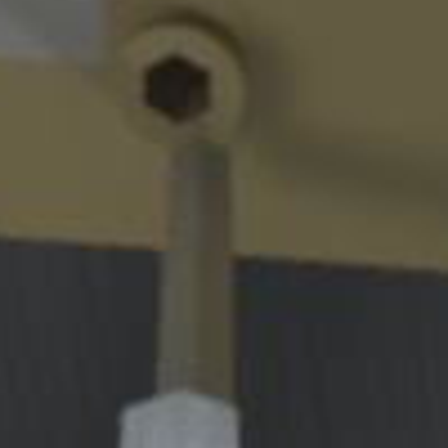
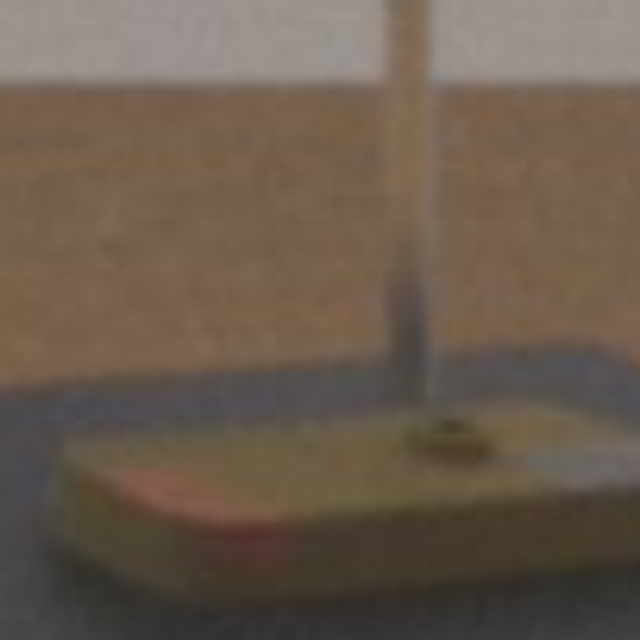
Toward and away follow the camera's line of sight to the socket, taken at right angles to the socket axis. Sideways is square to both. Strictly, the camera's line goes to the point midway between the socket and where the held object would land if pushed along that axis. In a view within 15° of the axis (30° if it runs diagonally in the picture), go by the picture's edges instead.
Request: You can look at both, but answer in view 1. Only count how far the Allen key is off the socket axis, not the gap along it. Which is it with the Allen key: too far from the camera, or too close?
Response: Too far from the camera, 5 mm.

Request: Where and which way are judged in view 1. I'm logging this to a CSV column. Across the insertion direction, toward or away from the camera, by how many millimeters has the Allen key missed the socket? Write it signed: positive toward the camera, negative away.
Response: -5

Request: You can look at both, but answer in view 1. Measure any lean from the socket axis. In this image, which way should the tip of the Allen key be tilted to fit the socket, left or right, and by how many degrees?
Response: Right, 10 degrees

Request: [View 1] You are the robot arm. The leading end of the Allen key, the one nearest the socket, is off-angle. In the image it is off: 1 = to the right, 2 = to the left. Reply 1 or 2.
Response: 2

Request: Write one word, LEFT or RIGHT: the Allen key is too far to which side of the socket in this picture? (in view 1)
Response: RIGHT

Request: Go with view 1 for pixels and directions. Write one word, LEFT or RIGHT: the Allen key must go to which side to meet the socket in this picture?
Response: LEFT

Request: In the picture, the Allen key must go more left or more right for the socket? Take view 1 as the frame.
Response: More left
